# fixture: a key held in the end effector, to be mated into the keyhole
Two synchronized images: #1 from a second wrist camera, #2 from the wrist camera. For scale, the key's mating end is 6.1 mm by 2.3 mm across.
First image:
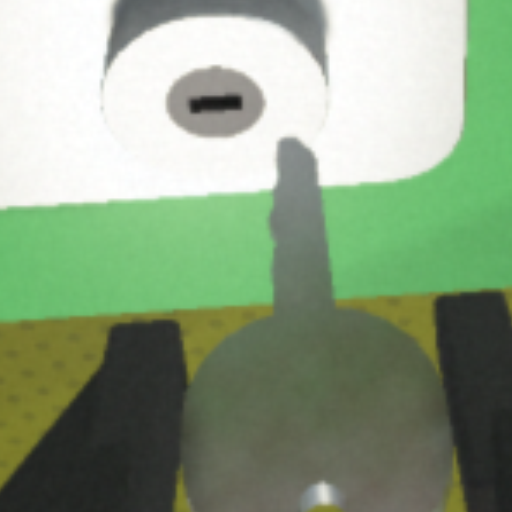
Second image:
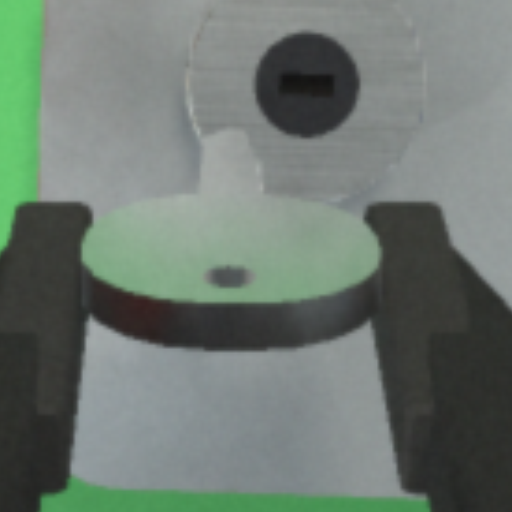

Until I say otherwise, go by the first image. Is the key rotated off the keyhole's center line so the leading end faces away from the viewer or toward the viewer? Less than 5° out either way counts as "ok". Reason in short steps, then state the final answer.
If it were straight, the key would be seen about 46° from end-on
It's seen about 48° from end-on
Its rear end leans 48 - 46 = 2° away from the viewer, so its leading end points toward the viewer
So: ok
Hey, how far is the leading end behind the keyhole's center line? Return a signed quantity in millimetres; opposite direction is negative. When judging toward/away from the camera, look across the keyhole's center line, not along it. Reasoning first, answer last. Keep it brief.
The first image: leading end at [287, 143], keyhole at [215, 103]
The second image: leading end at [233, 140], keyhole at [306, 84]
Let g be the gap along the axis, d the offset away from the first image's camera, and s the offset to the right in the first image
s ≈ 8.3 mm
In the first image it looks 4.2 mm out along the axis: 0.69 g + 0.72 d - 0.03 s = 4.2
In the second image it looks 3.2 mm out along the axis: 0.28 g - 0.88 d - 0.39 s = 3.2
Solving: g = 10.6 mm, d = -4.0 mm
So: -4.0
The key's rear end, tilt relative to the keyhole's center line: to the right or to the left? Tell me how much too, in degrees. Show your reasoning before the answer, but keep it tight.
Leading end at [287, 143]
30 mm back along its center line: [311, 394]
If it were straight, that would be at [298, 388]
The difference has a component of 13.5 px to the right
At about 11.22 px/mm, that's 13.5 / 11.22 = 1.2 mm
Its rear end leans asin(1.2 / 30) = 2° that way, so its leading end points to the left
So: 2° right
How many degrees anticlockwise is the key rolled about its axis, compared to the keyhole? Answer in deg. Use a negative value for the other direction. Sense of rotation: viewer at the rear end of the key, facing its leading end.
+2
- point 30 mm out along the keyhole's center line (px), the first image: [209, 316]
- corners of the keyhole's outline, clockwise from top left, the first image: [187, 97], [240, 93], [242, 109], [190, 112]
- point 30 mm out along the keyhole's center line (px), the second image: [335, 177]
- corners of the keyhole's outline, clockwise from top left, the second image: [279, 72], [334, 74], [334, 96], [278, 95]
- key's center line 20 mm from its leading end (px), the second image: [232, 203]
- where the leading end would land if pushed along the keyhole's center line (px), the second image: [231, 110]
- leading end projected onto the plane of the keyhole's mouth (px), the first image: [285, 78]
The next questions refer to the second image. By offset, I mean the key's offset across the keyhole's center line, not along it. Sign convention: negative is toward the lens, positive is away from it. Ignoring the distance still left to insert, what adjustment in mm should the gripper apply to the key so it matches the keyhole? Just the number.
-1.2
